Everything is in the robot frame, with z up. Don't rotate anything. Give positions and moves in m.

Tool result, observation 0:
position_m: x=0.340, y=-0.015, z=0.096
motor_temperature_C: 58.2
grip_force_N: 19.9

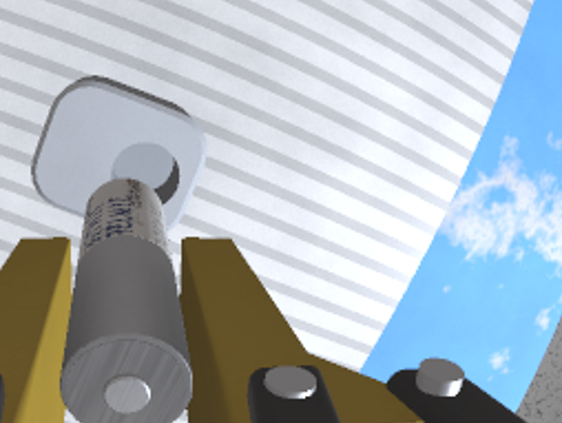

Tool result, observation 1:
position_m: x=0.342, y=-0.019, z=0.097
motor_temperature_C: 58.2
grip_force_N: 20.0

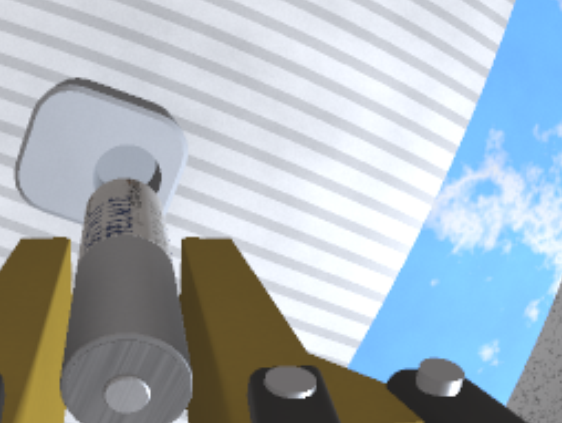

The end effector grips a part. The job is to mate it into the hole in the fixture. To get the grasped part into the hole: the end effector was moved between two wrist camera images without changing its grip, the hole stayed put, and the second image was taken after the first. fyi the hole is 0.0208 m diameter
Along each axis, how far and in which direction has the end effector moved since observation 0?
x=0.002, y=-0.004, z=0.001
